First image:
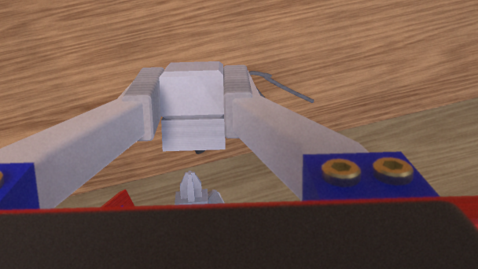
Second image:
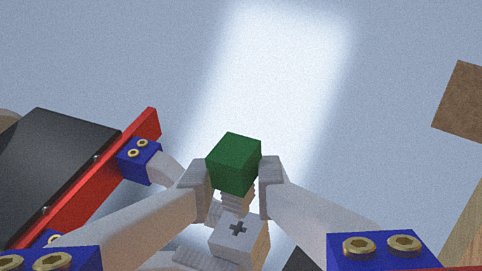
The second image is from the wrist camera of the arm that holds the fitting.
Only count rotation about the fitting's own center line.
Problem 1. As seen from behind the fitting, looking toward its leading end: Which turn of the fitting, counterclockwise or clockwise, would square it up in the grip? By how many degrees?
26 degrees counterclockwise

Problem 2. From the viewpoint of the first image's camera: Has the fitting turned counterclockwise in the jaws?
yes

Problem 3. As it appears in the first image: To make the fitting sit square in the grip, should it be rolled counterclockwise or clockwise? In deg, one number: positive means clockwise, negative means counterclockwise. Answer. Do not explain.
26

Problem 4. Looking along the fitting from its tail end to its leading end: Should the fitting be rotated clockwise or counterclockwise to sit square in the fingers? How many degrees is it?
26 degrees counterclockwise
